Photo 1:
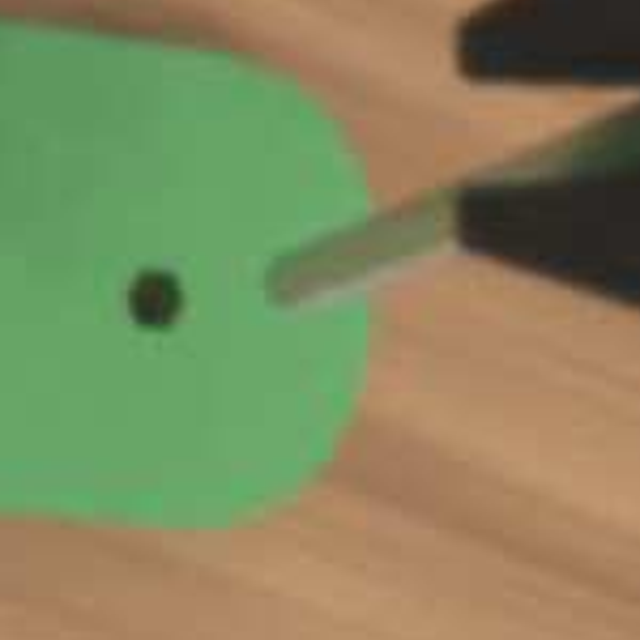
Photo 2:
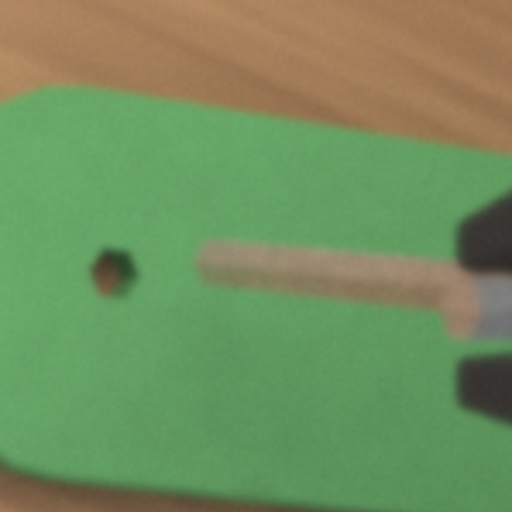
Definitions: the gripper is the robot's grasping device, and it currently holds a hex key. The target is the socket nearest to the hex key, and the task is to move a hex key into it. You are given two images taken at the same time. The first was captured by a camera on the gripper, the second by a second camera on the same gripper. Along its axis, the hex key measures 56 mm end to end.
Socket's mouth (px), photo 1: (155, 299)
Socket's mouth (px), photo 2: (114, 273)
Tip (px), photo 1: (288, 284)
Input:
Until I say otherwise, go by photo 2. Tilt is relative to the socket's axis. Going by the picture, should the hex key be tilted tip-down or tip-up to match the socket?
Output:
tip-down
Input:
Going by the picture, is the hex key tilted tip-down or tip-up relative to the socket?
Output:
tip-up
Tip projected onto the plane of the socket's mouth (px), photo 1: (155, 291)
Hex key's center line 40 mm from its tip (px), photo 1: (609, 153)
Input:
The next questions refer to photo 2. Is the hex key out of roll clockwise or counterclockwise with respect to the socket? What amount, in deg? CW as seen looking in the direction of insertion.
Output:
Counterclockwise, 6°
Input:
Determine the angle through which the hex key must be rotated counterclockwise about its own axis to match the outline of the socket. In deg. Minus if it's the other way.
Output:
-6
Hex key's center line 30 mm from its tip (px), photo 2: (479, 289)
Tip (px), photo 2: (213, 262)
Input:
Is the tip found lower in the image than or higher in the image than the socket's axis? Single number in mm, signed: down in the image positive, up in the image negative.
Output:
0.5
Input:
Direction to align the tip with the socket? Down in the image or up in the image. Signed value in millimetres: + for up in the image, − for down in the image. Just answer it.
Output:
0.5
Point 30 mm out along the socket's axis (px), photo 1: (406, 287)
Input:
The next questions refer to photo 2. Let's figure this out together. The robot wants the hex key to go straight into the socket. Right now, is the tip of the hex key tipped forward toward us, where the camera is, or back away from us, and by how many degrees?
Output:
Forward toward us, 5 degrees.
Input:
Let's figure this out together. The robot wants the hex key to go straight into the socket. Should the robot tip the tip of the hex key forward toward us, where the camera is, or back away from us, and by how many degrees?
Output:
Back away from us, 5 degrees.
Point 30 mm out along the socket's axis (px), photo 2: (303, 239)
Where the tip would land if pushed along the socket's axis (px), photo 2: (114, 280)
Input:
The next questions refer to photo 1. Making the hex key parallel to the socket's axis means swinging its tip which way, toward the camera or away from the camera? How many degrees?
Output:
Toward, 6°
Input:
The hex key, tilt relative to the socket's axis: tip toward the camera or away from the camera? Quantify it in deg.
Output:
Away, 6°
